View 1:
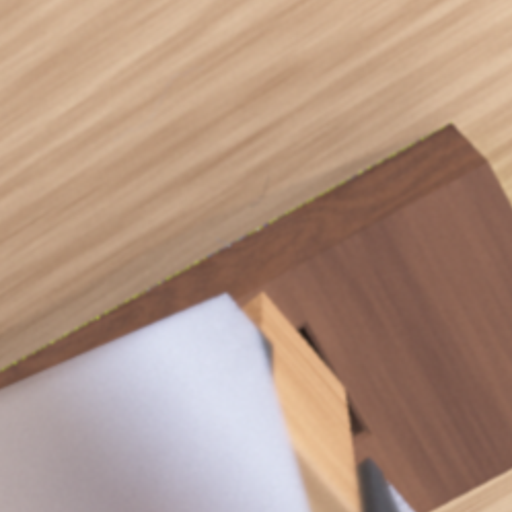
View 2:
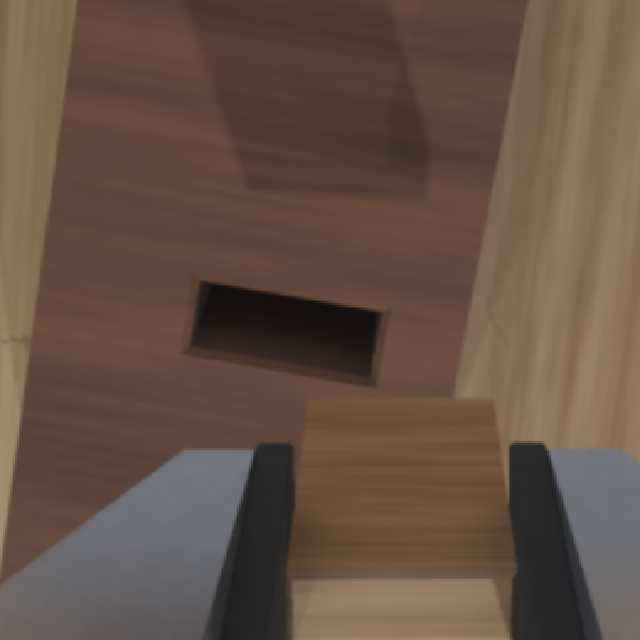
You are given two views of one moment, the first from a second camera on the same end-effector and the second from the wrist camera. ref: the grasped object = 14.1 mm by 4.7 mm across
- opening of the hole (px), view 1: (313, 392)
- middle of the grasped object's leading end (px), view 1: (287, 352)
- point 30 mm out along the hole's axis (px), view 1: (332, 498)
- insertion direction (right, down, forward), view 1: [-0.03, -0.21, 0.98]
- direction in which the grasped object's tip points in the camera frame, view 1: [0.01, -0.21, 0.98]
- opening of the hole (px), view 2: (284, 331)
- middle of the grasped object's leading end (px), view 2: (401, 425)
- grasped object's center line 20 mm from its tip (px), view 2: (401, 527)
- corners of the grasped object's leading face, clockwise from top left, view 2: (308, 397), (493, 396), (493, 454), (309, 454)
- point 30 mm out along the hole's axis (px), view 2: (252, 473)
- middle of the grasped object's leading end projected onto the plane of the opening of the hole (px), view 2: (404, 367)
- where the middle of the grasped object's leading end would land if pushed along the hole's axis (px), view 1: (282, 316)

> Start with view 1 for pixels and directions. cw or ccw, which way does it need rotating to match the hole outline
cw

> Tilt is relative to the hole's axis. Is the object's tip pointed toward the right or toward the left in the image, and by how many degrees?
Toward the right, 2°

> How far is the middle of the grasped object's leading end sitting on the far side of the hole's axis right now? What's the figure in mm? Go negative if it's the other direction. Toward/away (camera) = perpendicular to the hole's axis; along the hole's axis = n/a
-10.1

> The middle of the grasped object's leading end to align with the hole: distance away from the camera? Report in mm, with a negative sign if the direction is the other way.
10.1

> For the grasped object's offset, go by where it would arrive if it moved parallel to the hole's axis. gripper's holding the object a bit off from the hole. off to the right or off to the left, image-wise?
to the left

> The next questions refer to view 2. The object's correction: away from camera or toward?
Toward the camera.

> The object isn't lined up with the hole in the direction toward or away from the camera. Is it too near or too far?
Too far
